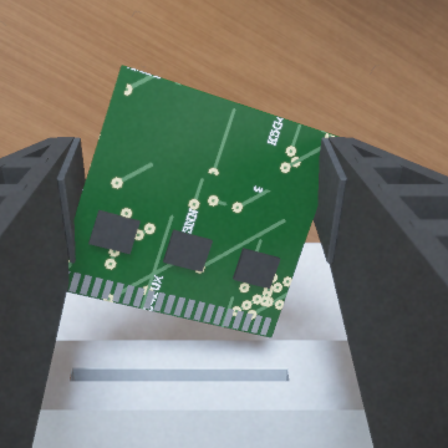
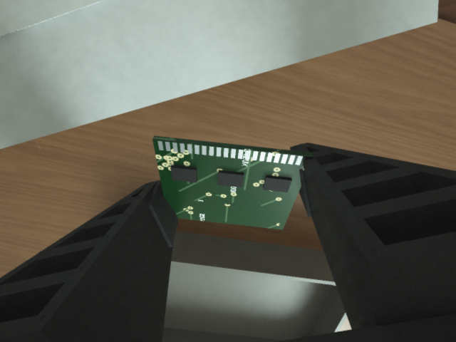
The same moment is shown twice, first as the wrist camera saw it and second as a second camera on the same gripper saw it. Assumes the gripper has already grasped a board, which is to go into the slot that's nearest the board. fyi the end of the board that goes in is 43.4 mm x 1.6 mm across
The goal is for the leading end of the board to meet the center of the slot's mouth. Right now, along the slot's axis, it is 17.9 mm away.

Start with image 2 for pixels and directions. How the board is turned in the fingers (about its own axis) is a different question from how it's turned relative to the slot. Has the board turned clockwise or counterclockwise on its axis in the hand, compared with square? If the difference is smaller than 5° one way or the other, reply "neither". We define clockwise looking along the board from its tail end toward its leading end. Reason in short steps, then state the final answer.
Across its leading end, its midline runs from (154, 137) to (312, 154)
Square in the fingers, that would run from (151, 149) to (309, 142)
So it's rolled about 12° counterclockwise
So: counterclockwise
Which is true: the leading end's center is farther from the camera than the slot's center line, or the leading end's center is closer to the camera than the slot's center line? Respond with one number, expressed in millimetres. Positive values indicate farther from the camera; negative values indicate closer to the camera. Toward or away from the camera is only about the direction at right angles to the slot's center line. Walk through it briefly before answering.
Image 2: leading end at (233, 145), slot at (204, 82)
Image 1: leading end at (166, 313), slot at (180, 374)
Let g be the gap along the axis, d the offset away from image 2's camera, and s the offset to the right in image 2
s ≈ 2.1 mm
In image 2 it looks 17.8 mm out along the axis: 0.98 g - 0.18 d = 17.8
In image 1 it looks 10.7 mm out along the axis: 0.62 g + 0.77 d + 0.13 s = 10.7
Solving: g = 18.0 mm, d = -0.9 mm
So: -0.9
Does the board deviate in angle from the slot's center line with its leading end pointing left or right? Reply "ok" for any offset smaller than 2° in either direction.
right
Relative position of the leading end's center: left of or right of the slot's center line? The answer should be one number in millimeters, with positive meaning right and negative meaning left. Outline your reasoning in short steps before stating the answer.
Leading end at (233, 145), slot at (204, 82)
Gap along the axis ≈ 17.9 mm
Pushed straight in, it lands at (213, 80)
Its miss has a component of 8.7 px right
Scale that way ≈ 4.12 px/mm
Offset = 8.7 / 4.12 = 2.1 mm
So: +2.1
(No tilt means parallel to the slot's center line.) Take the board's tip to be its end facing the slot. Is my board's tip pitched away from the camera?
No.
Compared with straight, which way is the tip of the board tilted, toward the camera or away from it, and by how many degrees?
Toward the camera, 25°
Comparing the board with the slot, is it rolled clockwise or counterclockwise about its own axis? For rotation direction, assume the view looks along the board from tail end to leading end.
counterclockwise
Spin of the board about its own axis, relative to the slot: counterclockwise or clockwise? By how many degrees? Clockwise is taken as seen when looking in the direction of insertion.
8° counterclockwise
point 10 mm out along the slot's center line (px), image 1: (179, 340)
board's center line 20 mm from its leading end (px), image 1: (199, 214)
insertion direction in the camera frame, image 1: [0.00, 0.88, 0.48]
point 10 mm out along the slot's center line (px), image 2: (216, 119)
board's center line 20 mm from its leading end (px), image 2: (228, 188)
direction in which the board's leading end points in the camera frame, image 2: [0.06, -0.62, -0.78]
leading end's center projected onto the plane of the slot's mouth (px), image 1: (169, 377)
